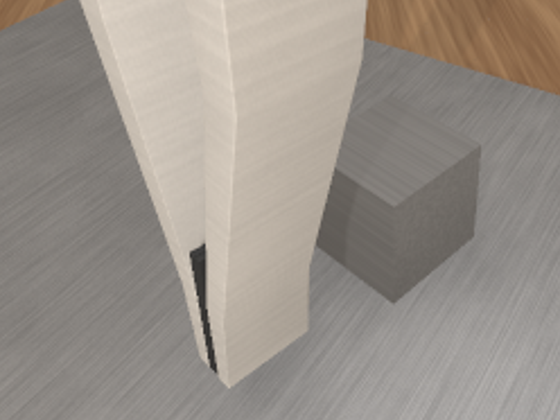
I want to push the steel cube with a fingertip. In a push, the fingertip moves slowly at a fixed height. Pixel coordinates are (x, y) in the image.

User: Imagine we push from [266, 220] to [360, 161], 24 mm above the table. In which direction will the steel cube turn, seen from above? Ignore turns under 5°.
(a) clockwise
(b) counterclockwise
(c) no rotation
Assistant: a
